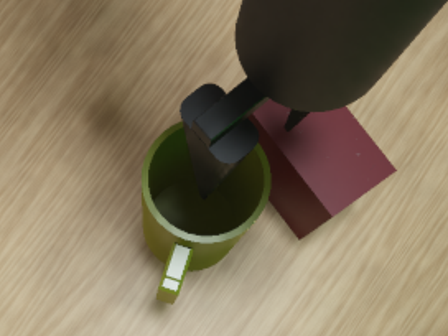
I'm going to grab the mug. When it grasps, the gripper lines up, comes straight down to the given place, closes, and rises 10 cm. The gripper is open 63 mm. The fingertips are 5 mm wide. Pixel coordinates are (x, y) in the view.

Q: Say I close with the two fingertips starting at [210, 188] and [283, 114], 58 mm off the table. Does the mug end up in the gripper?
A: Yes
